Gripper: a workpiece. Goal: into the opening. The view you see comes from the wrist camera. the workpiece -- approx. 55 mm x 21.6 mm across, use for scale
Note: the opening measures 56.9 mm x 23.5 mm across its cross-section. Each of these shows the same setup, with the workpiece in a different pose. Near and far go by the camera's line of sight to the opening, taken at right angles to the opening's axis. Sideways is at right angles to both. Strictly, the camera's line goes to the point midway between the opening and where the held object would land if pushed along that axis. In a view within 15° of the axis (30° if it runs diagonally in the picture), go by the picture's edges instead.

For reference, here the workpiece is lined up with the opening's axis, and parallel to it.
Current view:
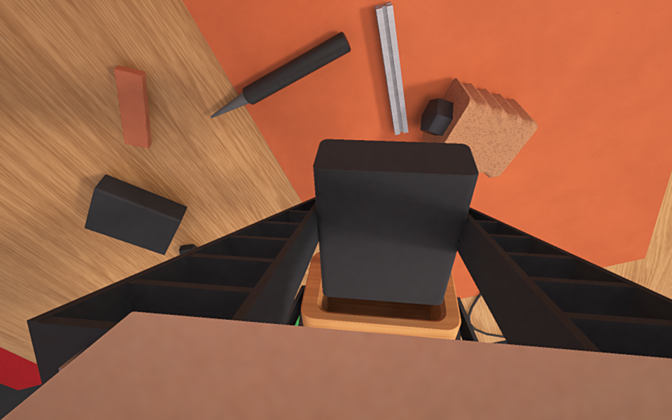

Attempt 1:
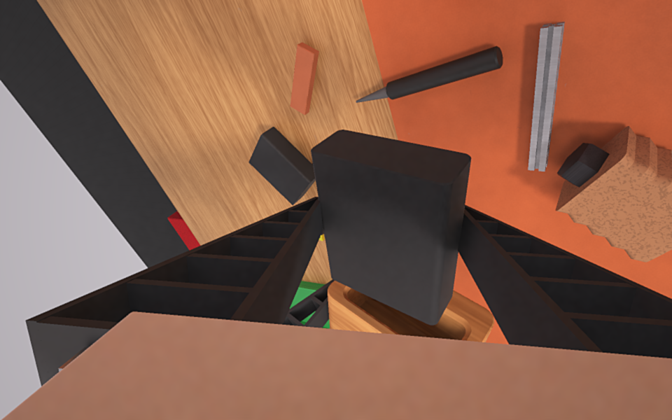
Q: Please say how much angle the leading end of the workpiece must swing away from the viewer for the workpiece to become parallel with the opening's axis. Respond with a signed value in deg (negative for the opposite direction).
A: 2
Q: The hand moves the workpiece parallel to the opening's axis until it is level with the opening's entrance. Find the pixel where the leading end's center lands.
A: [386, 302]
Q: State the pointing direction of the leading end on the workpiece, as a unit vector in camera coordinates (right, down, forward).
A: [0.10, 0.80, 0.59]

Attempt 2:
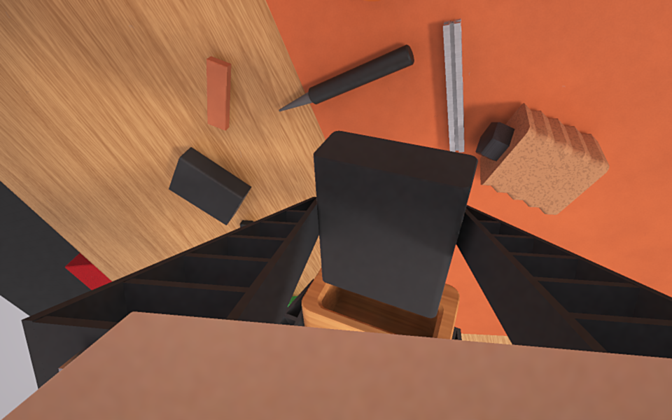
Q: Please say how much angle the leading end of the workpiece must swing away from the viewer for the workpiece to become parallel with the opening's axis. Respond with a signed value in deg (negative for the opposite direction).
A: 0
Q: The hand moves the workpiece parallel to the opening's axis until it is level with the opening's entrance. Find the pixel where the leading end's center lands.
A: [379, 303]
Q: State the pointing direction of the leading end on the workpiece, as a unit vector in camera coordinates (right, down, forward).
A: [0.02, 0.77, 0.64]

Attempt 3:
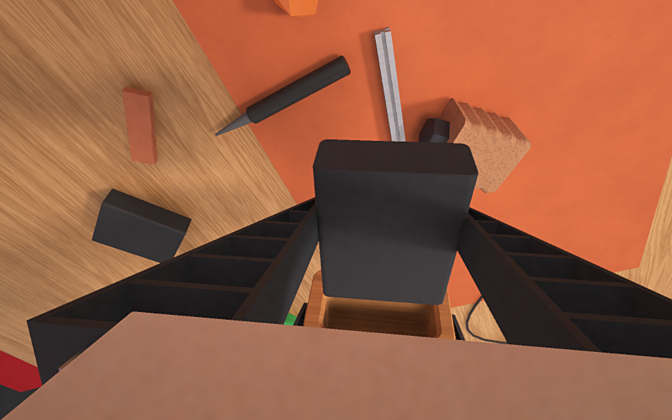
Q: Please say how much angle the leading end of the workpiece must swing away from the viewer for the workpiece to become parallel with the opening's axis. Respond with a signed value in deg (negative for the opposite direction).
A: 0
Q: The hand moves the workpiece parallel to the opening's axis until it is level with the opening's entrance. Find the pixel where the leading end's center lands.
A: [379, 310]
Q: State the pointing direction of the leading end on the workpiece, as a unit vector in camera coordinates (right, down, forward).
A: [0.03, 0.77, 0.64]

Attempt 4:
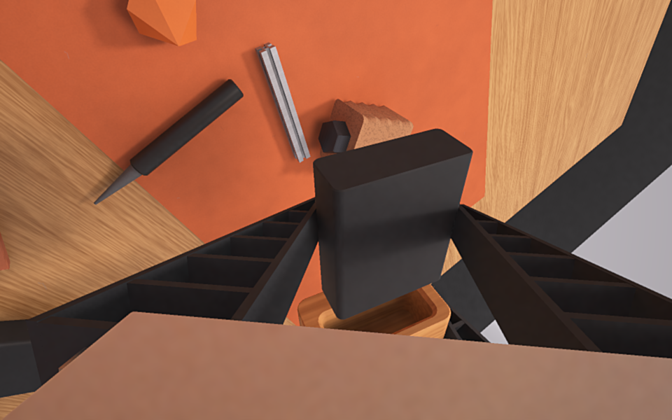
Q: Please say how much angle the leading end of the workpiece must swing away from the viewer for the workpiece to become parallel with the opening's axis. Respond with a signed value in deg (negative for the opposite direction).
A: 0
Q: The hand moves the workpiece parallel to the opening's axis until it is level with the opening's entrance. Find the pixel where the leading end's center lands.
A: [378, 314]
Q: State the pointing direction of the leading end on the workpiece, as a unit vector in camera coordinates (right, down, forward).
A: [0.02, 0.77, 0.64]

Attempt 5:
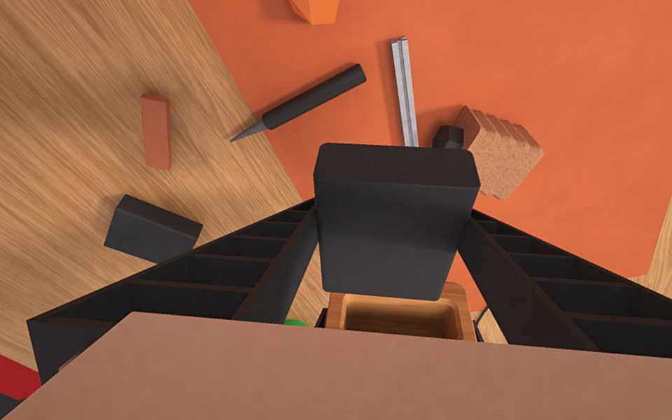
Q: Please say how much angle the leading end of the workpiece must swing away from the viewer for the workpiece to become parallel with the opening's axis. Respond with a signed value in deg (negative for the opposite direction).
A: -7
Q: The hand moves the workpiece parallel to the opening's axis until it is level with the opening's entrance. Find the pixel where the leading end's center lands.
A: [377, 308]
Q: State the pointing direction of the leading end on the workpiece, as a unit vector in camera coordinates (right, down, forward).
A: [0.02, 0.70, 0.72]

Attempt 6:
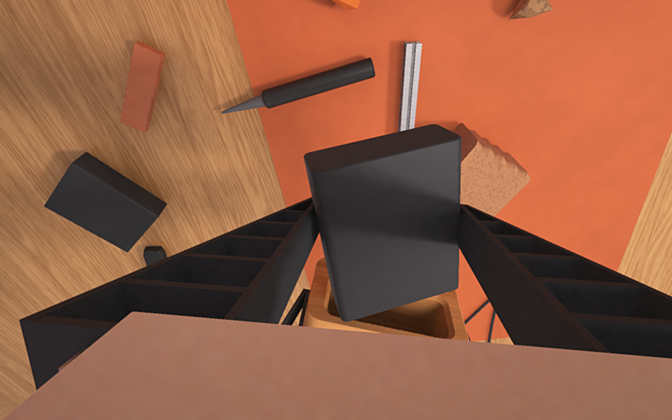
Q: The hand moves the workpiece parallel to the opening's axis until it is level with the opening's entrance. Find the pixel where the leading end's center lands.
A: [388, 304]
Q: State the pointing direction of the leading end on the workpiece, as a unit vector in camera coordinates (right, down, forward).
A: [0.15, 0.86, 0.49]

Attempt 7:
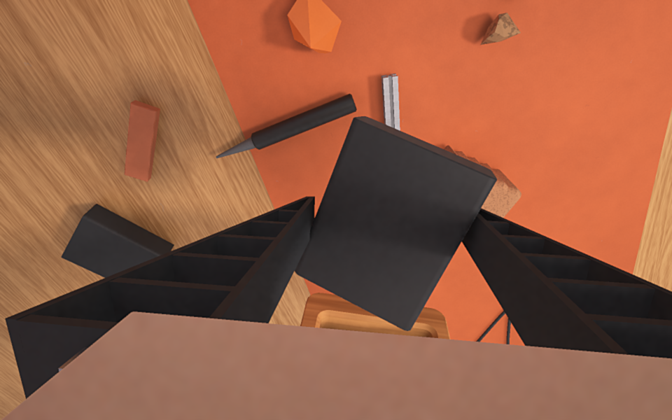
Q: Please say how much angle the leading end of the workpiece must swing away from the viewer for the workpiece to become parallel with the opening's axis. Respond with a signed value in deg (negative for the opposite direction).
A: 10
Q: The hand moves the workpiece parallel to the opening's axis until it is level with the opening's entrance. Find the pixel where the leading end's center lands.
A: [348, 334]
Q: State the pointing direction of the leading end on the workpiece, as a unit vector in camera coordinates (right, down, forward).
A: [-0.35, 0.86, 0.36]
